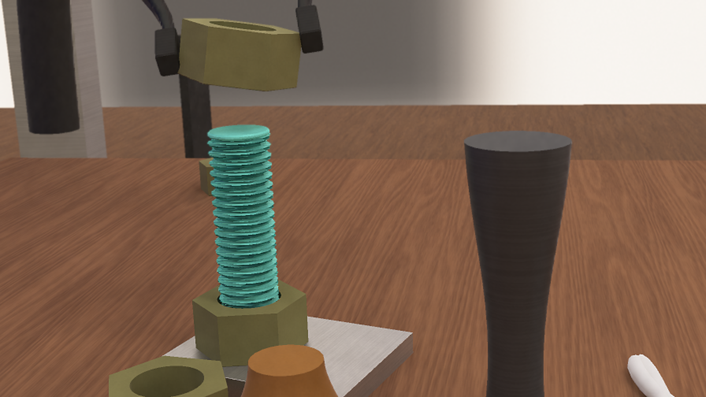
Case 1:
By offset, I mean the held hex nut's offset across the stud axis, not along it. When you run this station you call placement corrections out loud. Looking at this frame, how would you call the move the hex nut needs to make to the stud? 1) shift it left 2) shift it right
1
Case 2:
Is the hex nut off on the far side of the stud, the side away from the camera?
Yes
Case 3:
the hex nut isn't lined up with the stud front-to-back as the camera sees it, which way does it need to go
forward, toward the camera
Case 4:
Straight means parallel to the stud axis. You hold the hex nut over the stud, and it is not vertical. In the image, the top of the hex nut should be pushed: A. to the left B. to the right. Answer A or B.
A
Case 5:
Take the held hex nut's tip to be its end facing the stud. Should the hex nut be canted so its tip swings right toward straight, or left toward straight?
Right
